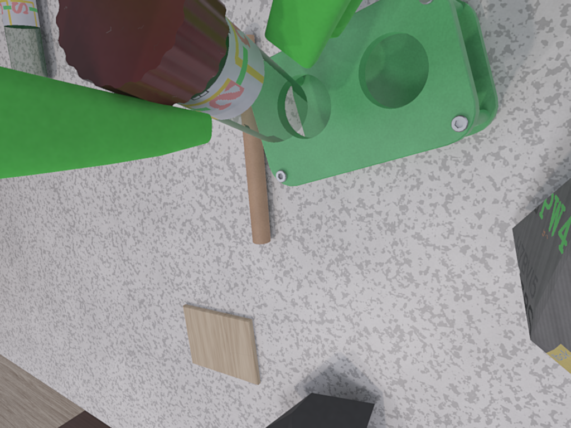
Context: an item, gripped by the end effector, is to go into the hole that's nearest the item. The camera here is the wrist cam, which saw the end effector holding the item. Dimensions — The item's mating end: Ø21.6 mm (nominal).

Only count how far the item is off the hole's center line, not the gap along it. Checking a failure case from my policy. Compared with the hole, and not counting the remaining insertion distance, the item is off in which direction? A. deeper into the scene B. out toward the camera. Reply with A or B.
B
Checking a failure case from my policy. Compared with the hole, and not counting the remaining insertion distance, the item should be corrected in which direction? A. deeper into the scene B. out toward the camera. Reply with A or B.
A
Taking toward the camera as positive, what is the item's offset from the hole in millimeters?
3.8 mm
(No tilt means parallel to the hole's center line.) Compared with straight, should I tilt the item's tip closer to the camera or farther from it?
Closer to the camera.
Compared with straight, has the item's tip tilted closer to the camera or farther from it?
Farther from the camera.
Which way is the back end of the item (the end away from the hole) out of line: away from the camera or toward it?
Toward it
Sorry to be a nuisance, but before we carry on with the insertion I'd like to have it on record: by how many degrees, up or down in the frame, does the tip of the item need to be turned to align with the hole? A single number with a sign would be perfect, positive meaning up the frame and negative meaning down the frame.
+15°
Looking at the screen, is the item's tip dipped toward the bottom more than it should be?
Yes
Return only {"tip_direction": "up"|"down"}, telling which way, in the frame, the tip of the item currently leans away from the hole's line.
{"tip_direction": "down"}
